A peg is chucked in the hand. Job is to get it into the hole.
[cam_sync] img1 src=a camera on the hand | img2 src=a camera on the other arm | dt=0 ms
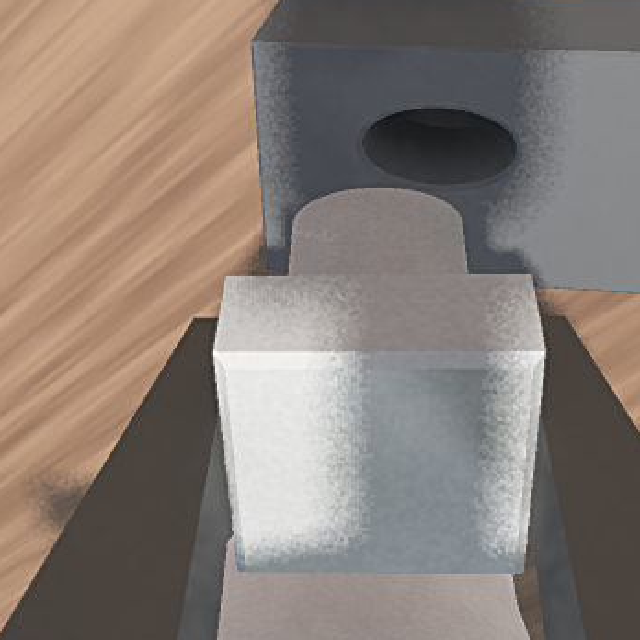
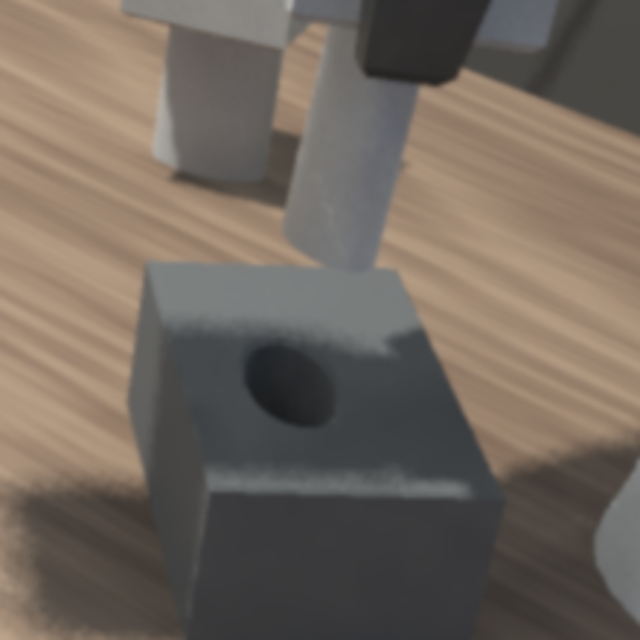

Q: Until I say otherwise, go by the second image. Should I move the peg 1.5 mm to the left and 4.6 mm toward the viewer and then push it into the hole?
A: Not yet. That move goes the wrong way. Tilt the peg's rear end 3° to the left and 10° toward the viewer, pivoting on its leading end. Move the peg 1.5 mm to the left and 4.6 mm away from the viewer. Then push it straight in.
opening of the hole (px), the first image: (438, 149)
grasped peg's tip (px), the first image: (377, 225)
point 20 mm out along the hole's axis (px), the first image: (420, 220)
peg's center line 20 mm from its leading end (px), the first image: (378, 334)
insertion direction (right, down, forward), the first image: [0.19, -0.50, 0.84]
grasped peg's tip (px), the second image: (328, 242)
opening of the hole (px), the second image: (290, 380)
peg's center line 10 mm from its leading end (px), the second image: (348, 160)
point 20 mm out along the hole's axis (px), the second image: (316, 235)
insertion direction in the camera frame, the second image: [-0.04, 0.84, 0.53]
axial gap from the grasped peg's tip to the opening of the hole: 21.5 mm
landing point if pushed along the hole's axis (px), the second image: (299, 401)
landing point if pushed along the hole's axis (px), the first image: (401, 148)

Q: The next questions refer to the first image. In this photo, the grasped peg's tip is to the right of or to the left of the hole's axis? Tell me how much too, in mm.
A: 4.6 mm left

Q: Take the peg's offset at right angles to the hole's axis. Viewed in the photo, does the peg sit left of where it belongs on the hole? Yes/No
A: Yes
